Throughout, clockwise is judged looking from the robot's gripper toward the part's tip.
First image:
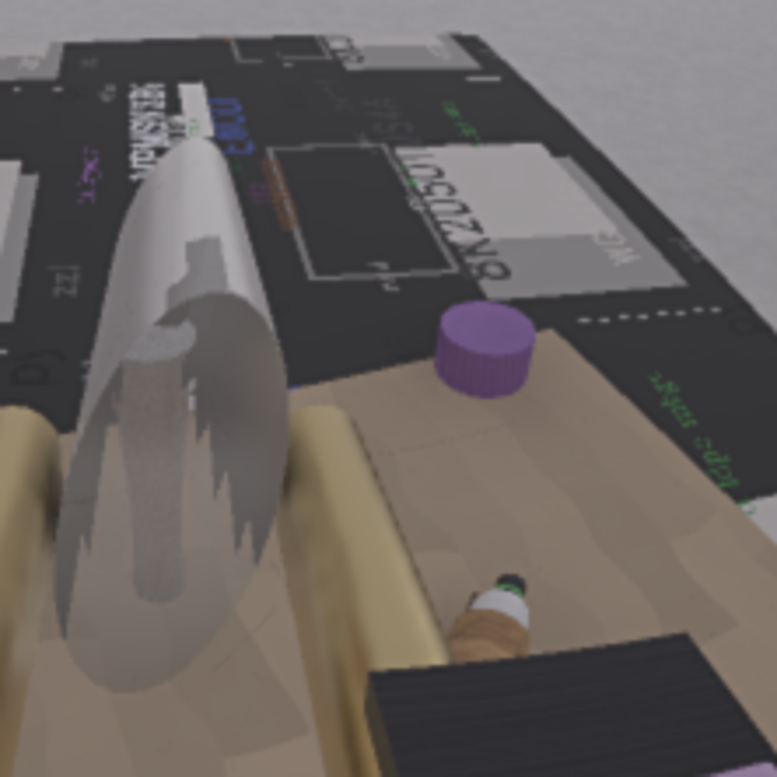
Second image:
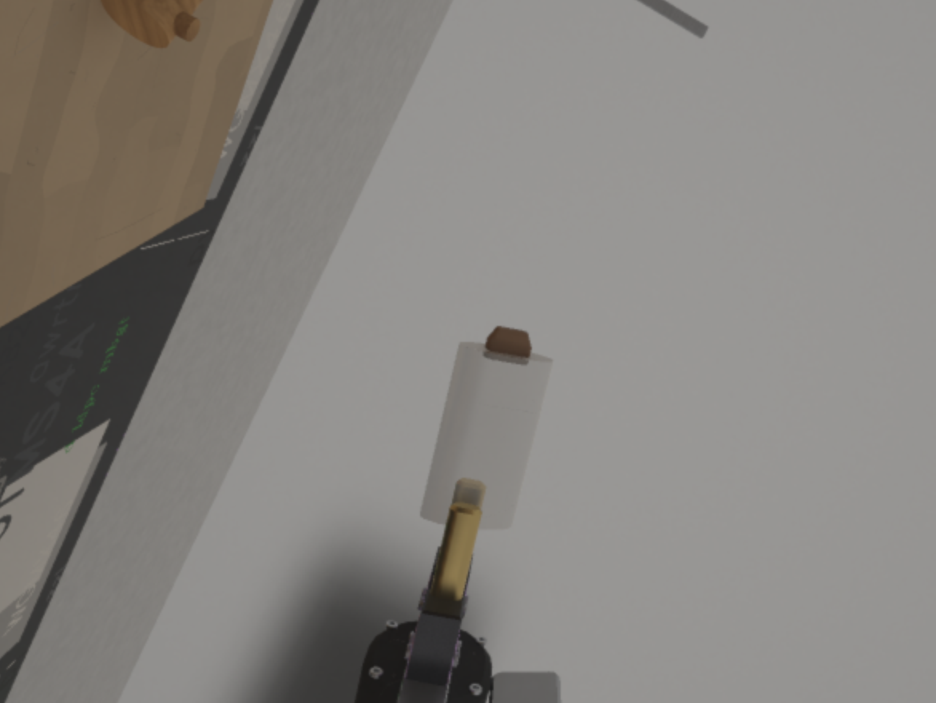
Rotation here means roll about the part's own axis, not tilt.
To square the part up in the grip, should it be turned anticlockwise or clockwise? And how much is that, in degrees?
Anticlockwise, 14 degrees
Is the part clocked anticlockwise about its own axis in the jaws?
No
